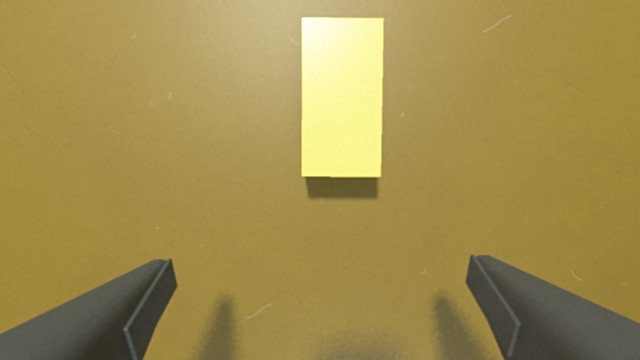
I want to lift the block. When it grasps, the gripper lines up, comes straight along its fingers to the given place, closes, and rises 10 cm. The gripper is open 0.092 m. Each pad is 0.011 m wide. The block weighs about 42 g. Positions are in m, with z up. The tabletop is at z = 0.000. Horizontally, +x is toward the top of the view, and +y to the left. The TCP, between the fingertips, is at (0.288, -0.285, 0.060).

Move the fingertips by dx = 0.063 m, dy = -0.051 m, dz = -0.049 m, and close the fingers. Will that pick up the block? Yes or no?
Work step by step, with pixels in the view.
Open fingertips: (333, 95) and (541, 92)
Their height above the table: 0.011 m
Way in: a finger hits the block at (332, 114).
Answer: No

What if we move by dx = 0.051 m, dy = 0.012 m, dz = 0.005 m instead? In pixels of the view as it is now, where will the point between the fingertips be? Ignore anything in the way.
(280, 103)
